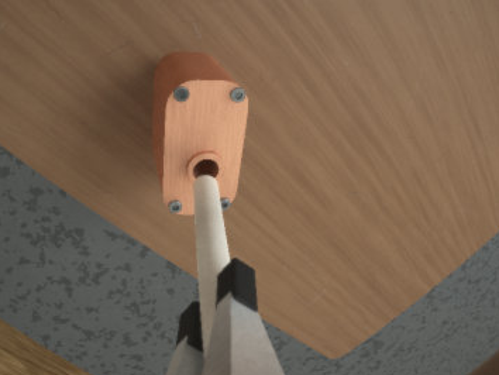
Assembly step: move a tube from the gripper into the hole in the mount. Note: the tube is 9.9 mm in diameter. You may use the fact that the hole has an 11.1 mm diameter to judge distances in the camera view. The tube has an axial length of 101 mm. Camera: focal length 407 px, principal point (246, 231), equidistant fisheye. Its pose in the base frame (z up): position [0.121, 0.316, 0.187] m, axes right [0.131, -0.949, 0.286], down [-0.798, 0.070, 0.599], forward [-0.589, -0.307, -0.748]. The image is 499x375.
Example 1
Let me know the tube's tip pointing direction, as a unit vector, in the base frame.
[-0.05, -0.16, -0.99]
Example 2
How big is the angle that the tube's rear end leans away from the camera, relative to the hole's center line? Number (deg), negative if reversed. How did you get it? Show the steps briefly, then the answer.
Tip at (205, 186)
50 mm back along its center line: (214, 265)
If it were straight, that would be at (239, 270)
The difference has a component of 13.0 px nearer to the camera
At about 2.35 px/mm, that's 13.0 / 2.35 = 5.5 mm
Its rear end leans asin(5.5 / 50) = 6° that way, so its tip points further from the camera
Answer: -6
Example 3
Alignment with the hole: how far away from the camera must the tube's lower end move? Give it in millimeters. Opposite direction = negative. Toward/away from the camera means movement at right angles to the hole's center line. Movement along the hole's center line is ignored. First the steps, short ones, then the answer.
Tip at (205, 186), hole at (206, 170)
Gap along the axis ≈ 10.0 mm
Pushed straight in, it lands at (200, 174)
Its miss has a component of 0.8 px further from the camera
Scale that way ≈ 2.03 px/mm
Offset = 0.8 / 2.03 = 0.4 mm
Answer: -0.4
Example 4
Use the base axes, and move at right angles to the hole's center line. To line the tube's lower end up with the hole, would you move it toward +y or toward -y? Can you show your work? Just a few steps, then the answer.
Move to the right ≈ 2.7 mm, along [0.40, -0.91, 0.00]
Move further from the camera ≈ -0.4 mm, along [-0.91, -0.40, 0.00]
y: 2.7 × -0.91 + -0.4 × -0.4 = -2.3 mm
Answer: -y
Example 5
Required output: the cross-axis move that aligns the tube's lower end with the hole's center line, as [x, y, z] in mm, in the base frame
[1.5, -2.3, 0.0]
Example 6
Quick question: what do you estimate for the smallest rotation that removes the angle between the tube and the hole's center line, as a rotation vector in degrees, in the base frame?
[9, -3, 0]
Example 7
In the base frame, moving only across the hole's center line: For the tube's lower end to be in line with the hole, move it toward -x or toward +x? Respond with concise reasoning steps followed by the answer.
Move to the right ≈ 2.7 mm, along [0.40, -0.91, 0.00]
Move further from the camera ≈ -0.4 mm, along [-0.91, -0.40, 0.00]
x: 2.7 × 0.4 + -0.4 × -0.91 = 1.4 mm
Answer: +x
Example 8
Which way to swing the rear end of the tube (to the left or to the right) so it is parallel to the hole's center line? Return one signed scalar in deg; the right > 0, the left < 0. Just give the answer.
7
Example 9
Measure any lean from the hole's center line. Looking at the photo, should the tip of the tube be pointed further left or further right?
It should be pointed further left.
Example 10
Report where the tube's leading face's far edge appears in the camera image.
(209, 196)
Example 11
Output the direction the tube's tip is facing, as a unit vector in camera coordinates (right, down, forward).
[-0.14, -0.56, 0.82]
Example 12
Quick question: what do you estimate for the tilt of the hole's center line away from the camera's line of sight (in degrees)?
31°
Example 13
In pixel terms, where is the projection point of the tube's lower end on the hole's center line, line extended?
(211, 182)
